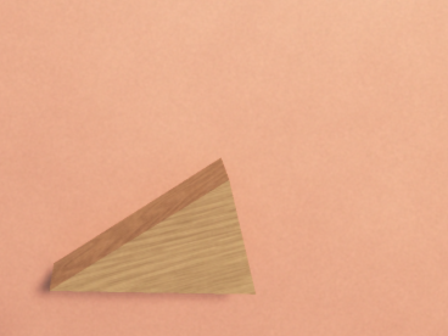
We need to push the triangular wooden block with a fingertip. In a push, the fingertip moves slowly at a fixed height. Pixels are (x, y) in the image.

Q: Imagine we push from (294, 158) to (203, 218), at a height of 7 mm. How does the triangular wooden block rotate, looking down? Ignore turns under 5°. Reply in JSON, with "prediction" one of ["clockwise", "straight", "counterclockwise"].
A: {"prediction": "straight"}
